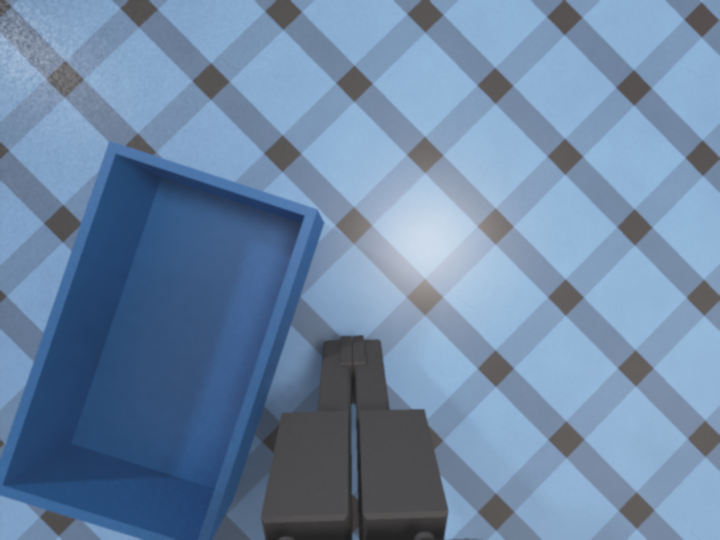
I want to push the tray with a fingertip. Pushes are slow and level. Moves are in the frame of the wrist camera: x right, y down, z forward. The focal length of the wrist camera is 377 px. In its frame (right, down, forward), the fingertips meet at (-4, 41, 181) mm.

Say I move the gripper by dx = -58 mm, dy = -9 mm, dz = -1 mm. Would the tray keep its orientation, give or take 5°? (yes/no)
yes
